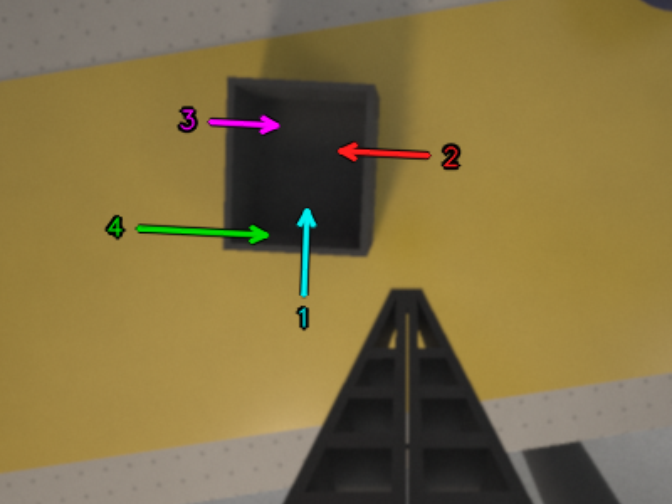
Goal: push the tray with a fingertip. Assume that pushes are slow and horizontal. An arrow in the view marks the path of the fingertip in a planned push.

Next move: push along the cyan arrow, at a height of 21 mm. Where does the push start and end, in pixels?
From (303, 294) to (307, 211)

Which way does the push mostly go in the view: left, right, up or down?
up

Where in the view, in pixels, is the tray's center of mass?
(309, 168)

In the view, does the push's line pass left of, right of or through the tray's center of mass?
Through it

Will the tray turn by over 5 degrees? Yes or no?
No
